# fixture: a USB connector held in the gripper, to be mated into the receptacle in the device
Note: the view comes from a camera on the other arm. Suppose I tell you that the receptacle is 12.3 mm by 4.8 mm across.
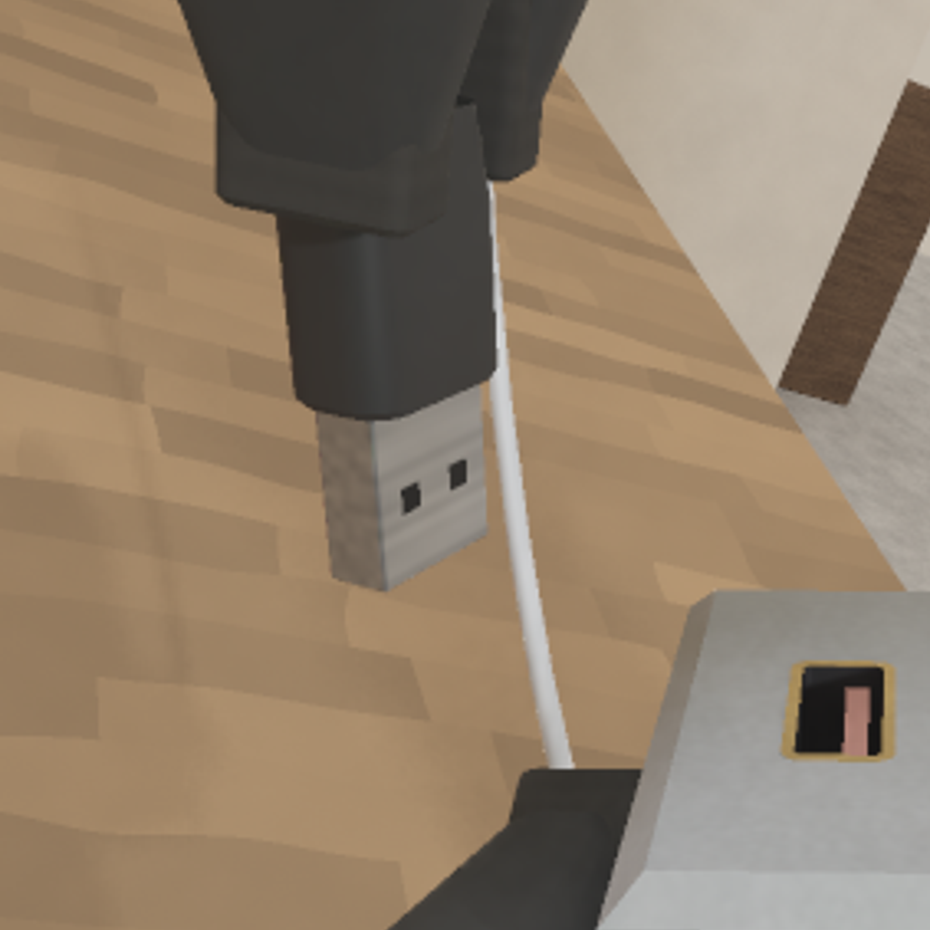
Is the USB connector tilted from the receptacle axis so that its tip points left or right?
Left
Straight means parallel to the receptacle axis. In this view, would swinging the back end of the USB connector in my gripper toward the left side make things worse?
No
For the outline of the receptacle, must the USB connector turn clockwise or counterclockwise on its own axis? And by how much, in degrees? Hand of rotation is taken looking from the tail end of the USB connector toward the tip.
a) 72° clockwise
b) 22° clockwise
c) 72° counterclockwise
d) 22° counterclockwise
d
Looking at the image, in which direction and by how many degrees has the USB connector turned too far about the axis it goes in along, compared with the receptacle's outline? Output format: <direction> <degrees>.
clockwise 22
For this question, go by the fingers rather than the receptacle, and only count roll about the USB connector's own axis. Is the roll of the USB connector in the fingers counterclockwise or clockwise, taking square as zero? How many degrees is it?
20° clockwise
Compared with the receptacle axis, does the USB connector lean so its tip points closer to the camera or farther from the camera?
Farther
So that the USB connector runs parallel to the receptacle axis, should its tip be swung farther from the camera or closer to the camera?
Closer
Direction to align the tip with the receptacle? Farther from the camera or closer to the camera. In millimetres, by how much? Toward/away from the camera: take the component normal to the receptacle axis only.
28.1 mm closer
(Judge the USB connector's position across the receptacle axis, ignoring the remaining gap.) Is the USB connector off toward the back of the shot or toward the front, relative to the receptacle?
Toward the back
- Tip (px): [412, 557]
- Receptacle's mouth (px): [841, 708]
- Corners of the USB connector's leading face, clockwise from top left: [329, 580], [436, 522], [489, 535], [385, 595]
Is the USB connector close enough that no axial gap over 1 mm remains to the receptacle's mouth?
Yes
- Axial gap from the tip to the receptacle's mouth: 0.5 mm
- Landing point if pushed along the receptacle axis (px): [413, 564]
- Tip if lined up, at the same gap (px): [841, 700]
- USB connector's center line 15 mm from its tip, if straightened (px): [386, 338]
